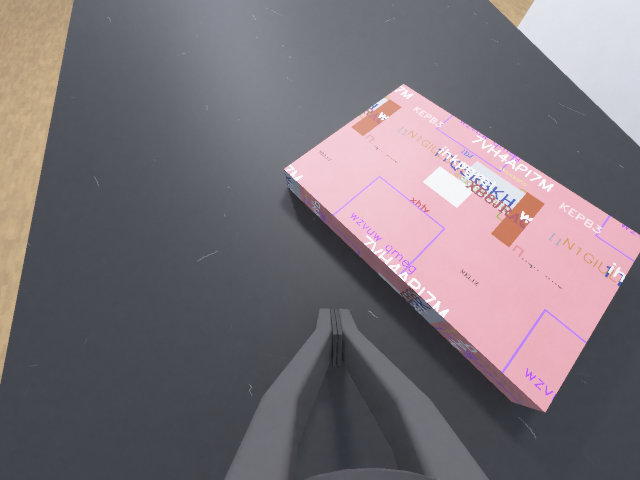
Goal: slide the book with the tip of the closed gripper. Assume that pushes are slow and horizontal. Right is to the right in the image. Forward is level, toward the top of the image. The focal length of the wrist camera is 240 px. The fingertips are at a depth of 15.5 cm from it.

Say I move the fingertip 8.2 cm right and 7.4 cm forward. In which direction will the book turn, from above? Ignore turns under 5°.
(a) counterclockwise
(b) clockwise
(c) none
c
